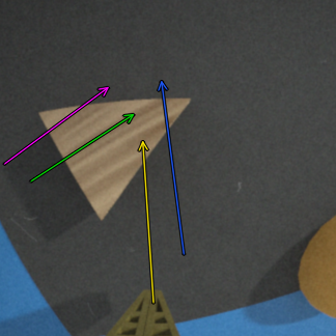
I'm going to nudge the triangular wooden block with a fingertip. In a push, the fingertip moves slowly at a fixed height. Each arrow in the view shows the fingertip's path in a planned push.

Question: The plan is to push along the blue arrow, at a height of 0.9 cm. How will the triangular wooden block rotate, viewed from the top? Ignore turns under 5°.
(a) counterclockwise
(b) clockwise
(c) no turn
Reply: a
